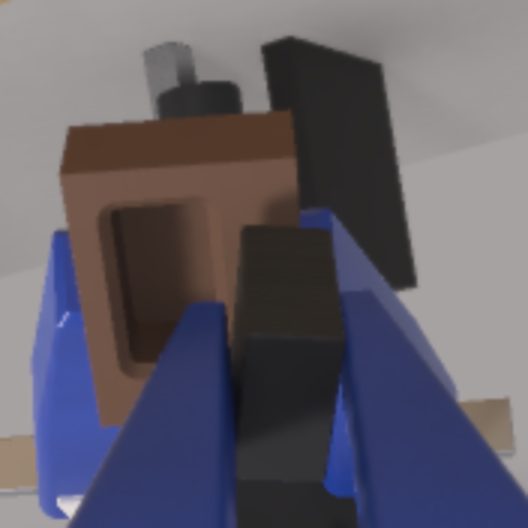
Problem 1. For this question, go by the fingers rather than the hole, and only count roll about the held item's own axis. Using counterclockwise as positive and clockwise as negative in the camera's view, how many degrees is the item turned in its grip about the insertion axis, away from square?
-8°
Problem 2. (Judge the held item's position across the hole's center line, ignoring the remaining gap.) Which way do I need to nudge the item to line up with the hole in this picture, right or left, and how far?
Left, 15.7 mm
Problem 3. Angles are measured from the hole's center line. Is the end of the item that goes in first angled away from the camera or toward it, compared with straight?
toward
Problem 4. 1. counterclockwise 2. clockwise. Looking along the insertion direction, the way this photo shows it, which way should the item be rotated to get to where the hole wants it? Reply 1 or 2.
1
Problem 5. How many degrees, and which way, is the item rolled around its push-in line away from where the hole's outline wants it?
8° clockwise.
